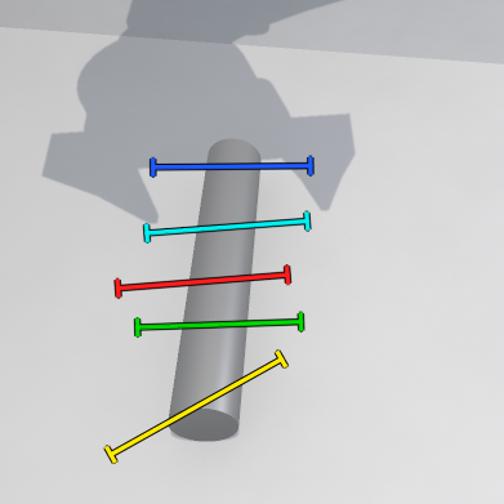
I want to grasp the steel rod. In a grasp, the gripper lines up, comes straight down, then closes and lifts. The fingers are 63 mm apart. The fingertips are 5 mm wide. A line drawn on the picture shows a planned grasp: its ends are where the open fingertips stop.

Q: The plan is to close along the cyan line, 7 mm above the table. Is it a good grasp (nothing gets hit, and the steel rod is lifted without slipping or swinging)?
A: Yes.
